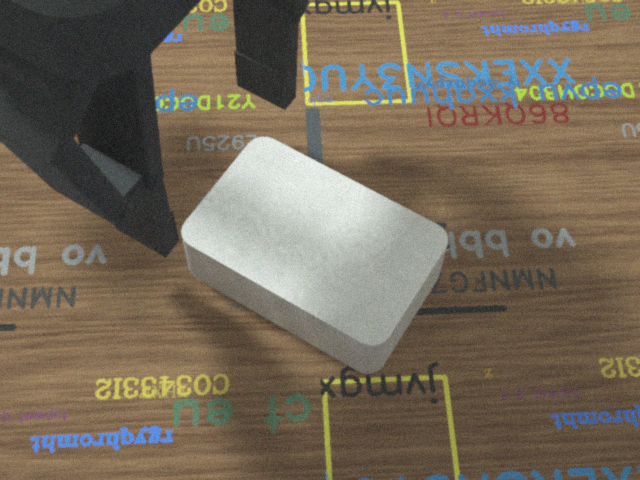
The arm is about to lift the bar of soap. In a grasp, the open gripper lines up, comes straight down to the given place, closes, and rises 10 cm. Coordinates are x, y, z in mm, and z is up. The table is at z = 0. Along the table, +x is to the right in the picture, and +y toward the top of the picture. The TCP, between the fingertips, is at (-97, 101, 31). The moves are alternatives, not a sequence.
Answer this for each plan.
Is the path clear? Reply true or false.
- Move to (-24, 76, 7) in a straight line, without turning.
false
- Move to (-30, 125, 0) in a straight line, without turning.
false
